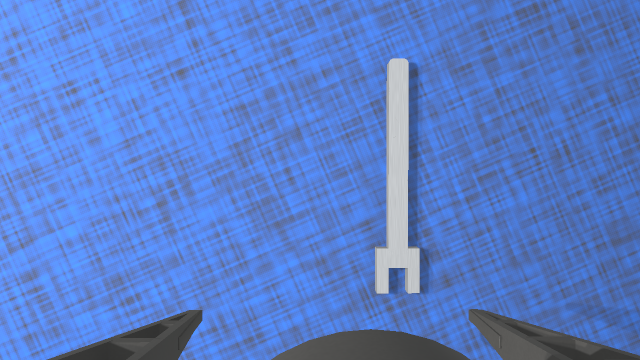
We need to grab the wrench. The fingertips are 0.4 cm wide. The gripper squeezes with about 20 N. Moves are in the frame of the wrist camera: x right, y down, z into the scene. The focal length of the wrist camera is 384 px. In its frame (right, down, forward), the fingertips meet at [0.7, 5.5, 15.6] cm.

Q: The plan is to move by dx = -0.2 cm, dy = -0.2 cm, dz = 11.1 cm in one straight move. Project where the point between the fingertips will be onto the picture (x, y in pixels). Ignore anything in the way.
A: [326, 256]

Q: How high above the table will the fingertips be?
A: 4.5 cm

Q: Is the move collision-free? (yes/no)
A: yes

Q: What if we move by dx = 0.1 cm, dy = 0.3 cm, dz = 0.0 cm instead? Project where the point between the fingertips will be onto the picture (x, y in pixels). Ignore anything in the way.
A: [339, 323]

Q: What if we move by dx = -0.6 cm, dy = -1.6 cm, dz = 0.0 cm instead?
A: [322, 275]

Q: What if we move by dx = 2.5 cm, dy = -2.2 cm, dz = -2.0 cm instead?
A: [409, 271]

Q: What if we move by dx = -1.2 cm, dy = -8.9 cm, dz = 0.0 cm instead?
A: [307, 96]
